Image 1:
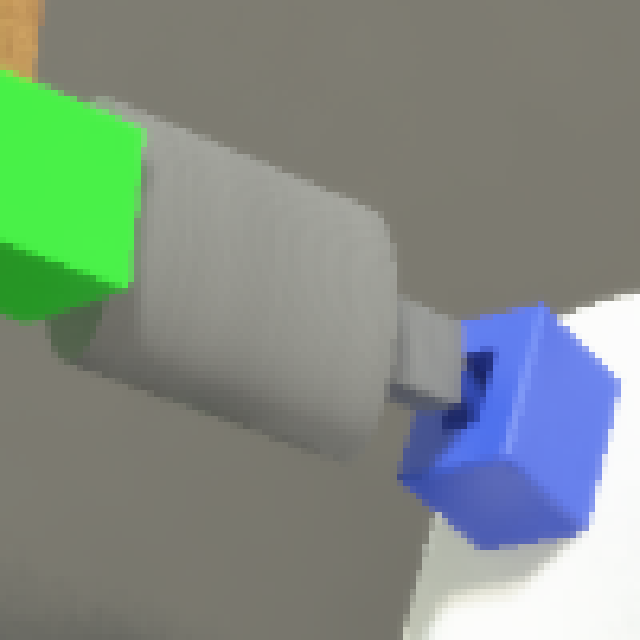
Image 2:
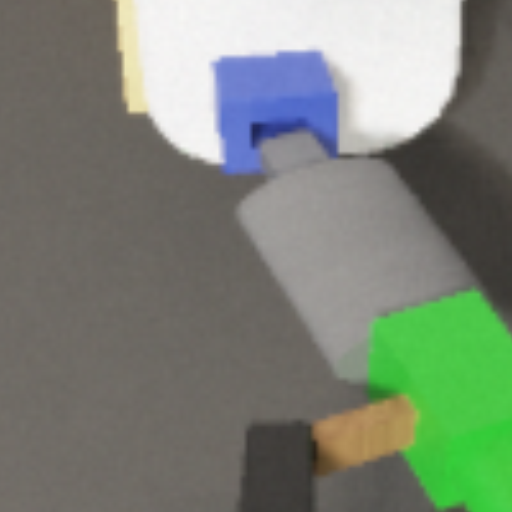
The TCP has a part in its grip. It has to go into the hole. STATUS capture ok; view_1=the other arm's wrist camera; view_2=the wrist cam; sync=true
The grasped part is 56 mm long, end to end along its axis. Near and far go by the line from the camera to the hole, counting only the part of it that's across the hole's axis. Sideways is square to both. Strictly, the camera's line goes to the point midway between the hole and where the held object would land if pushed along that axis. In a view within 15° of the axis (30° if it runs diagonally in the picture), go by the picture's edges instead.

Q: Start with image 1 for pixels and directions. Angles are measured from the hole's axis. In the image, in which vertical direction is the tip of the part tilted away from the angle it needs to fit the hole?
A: Up

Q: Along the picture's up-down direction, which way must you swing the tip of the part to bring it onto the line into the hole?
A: Downward
